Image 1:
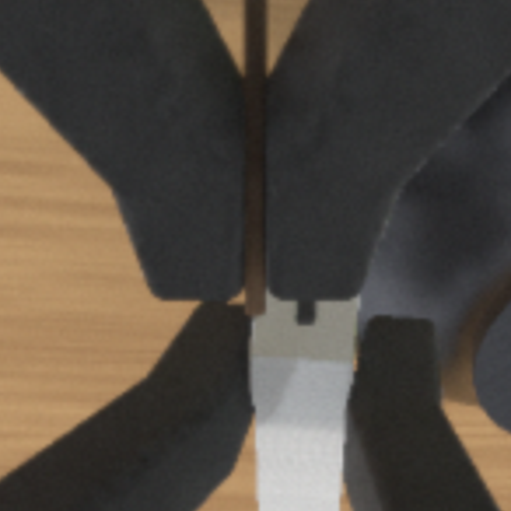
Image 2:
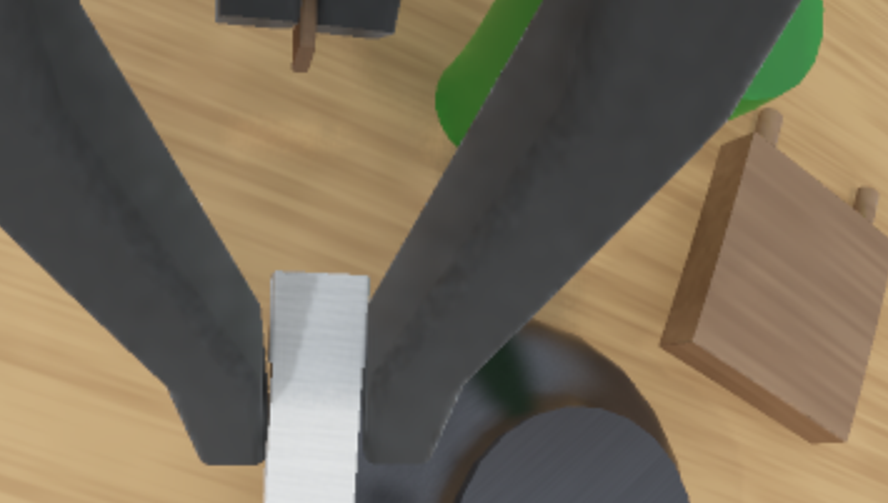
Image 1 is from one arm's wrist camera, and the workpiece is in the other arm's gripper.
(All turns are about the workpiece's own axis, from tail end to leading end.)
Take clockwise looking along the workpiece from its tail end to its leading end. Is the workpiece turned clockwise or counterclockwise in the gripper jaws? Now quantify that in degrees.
3° clockwise
